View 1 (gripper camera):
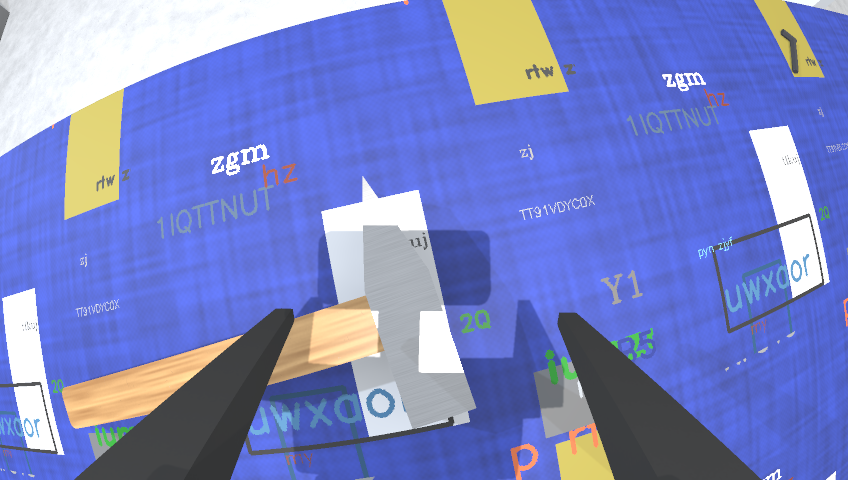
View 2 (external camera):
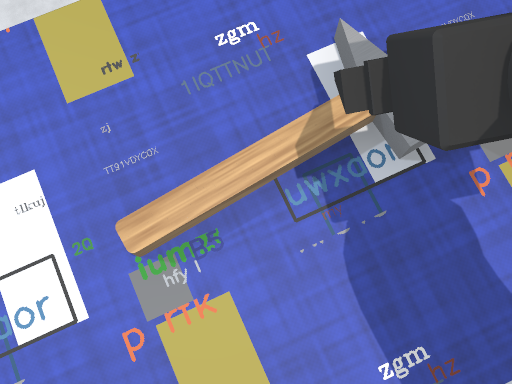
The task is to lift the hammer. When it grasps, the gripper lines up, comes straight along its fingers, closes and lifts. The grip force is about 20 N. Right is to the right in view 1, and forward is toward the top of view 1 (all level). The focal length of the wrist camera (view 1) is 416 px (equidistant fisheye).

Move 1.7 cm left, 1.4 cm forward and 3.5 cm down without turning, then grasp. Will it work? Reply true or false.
true

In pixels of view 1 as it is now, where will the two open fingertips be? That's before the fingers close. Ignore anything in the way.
(280, 273) and (483, 278)

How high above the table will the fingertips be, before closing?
1.3 cm

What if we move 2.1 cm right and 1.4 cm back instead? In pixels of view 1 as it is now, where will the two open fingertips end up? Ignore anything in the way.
(362, 363) and (620, 358)

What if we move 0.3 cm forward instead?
(293, 304) and (558, 308)

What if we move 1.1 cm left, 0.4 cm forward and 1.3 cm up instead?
(242, 299) and (534, 306)

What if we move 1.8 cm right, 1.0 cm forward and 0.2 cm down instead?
(353, 282) and (609, 284)

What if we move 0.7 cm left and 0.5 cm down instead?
(277, 313) and (530, 318)
